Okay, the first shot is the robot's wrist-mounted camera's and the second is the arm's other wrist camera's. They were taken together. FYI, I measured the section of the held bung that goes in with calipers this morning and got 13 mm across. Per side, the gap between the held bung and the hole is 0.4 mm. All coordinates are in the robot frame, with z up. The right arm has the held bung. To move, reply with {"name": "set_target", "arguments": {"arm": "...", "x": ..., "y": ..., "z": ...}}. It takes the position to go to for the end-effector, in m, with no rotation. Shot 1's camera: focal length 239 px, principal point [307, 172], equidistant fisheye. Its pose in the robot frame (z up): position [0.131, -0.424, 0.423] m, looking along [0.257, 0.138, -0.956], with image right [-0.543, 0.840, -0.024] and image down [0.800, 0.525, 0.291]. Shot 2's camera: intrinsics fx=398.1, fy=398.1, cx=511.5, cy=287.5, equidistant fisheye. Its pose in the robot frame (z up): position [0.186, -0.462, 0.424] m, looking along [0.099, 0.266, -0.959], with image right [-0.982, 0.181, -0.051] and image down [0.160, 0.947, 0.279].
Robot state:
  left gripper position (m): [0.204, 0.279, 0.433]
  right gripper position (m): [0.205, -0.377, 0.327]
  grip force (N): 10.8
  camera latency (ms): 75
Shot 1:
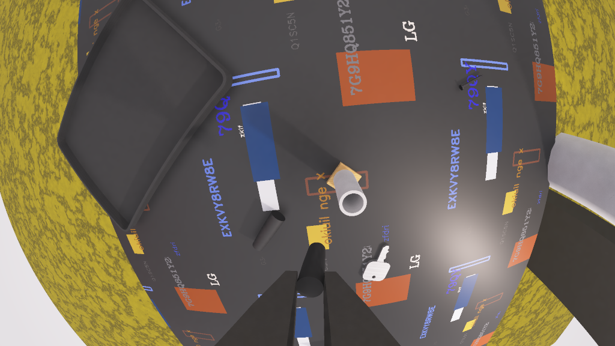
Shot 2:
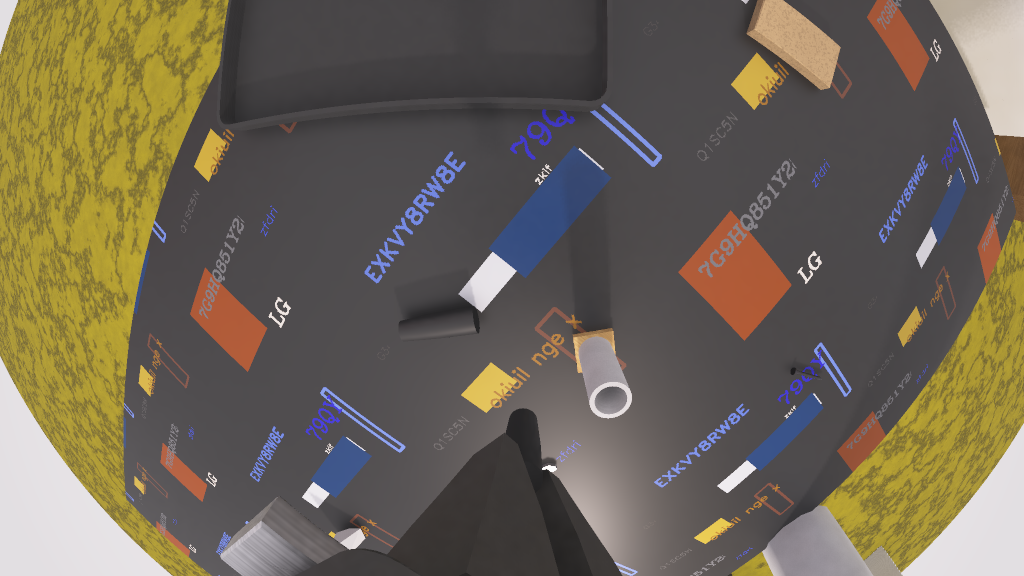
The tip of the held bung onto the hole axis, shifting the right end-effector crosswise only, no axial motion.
{"name": "set_target", "arguments": {"arm": "right", "x": 0.169, "y": -0.373, "z": 0.327}}
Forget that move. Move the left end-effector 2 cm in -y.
{"name": "set_target", "arguments": {"arm": "left", "x": 0.204, "y": 0.259, "z": 0.433}}
